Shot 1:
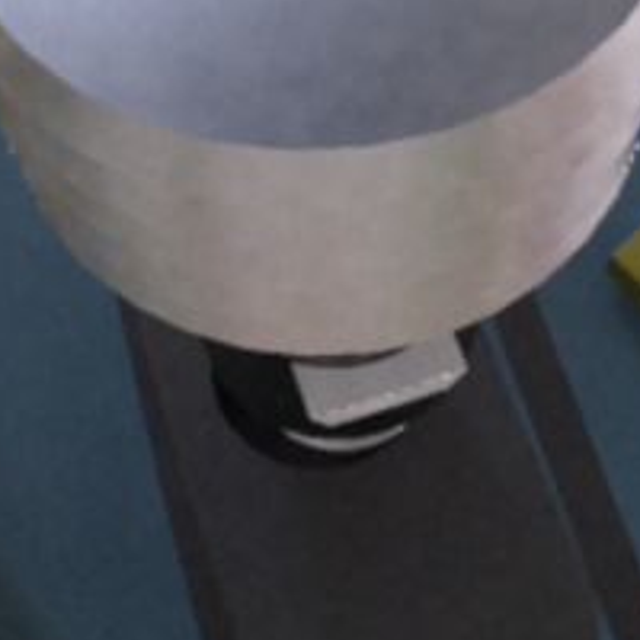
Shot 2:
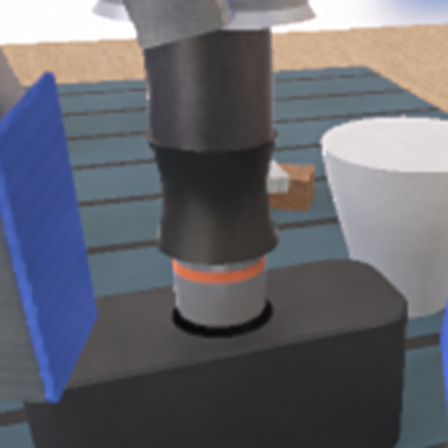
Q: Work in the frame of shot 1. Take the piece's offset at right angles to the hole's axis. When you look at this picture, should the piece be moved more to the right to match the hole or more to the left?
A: left
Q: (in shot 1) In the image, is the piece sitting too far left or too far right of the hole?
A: Right
